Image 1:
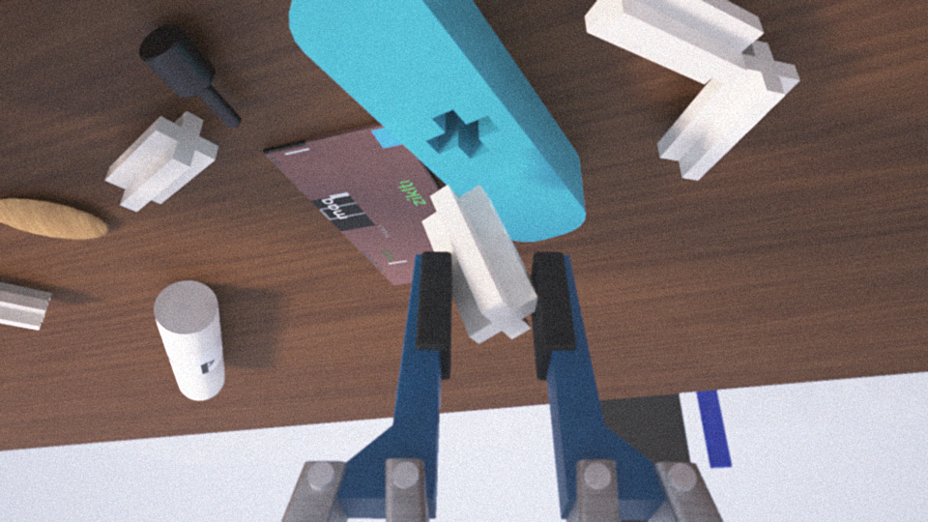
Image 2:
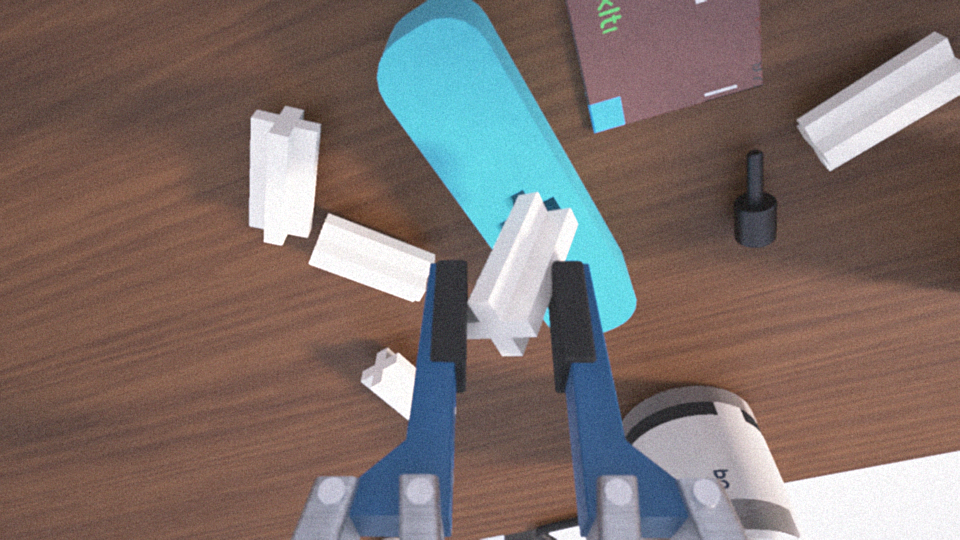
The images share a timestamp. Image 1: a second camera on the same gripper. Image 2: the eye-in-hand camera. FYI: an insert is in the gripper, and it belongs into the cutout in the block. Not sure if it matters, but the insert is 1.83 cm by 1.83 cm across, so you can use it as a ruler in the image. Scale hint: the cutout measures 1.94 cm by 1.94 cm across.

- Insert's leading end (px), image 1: [455, 208]
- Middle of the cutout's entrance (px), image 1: [462, 135]
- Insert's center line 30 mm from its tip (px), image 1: [495, 295]
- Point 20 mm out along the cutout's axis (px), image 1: [461, 197]
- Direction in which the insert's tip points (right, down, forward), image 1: [-0.33, -0.75, 0.58]
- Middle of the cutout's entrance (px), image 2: [529, 219]
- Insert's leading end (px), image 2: [541, 221]
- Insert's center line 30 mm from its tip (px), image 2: [506, 304]
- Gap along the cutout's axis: 1.64 cm
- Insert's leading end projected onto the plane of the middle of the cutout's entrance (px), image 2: [537, 189]
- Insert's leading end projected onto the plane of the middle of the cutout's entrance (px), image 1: [455, 159]
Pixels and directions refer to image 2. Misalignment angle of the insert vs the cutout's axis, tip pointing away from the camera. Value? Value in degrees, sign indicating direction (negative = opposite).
-6
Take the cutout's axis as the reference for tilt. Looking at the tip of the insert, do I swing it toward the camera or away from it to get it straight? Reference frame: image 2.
Away
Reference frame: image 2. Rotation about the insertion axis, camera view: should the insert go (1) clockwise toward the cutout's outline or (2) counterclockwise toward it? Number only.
2
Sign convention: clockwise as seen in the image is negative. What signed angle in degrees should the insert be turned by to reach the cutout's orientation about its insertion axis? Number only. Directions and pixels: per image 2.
5
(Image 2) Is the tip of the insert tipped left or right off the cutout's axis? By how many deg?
Right, 21°
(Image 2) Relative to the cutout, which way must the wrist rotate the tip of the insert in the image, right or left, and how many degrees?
Left, 21 degrees
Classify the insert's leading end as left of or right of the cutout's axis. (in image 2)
Right
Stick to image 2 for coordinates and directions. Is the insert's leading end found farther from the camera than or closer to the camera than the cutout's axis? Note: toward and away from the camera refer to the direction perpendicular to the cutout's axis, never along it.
Closer
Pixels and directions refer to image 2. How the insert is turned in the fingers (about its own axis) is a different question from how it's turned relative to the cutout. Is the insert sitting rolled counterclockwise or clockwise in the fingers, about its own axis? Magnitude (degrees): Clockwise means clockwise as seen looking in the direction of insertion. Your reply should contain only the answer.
Counterclockwise, 28°
